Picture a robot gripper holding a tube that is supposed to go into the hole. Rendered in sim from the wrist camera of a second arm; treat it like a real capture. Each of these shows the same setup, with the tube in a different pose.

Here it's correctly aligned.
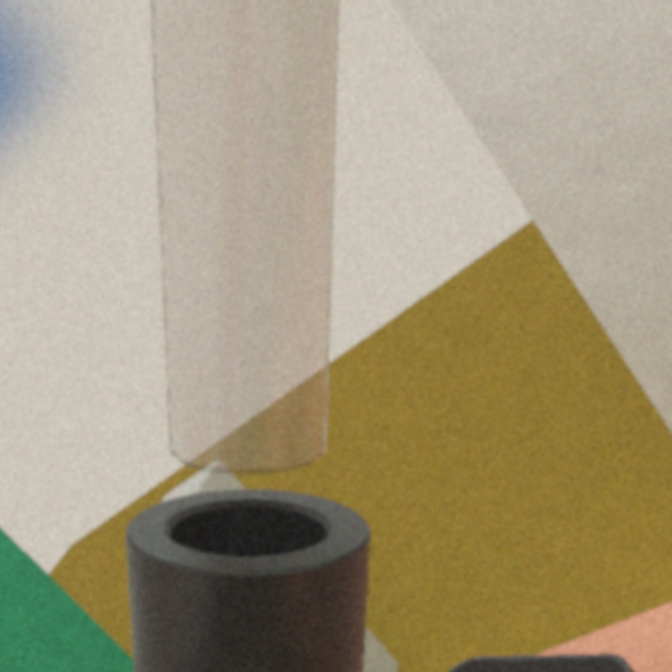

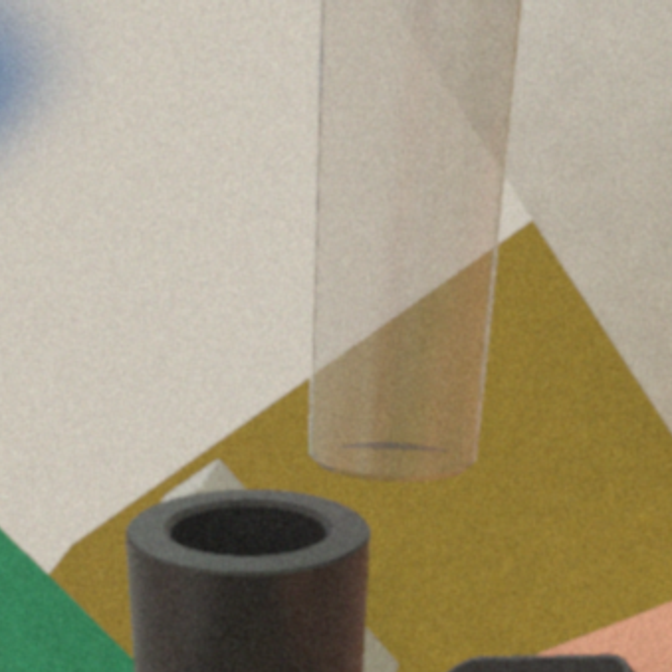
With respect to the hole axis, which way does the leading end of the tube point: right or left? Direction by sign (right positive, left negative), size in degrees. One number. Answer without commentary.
0
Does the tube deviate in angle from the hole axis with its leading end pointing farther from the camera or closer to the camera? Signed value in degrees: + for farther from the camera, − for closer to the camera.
-1
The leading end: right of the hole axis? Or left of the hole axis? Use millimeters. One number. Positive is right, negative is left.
18
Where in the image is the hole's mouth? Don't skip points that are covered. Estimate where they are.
[248, 525]
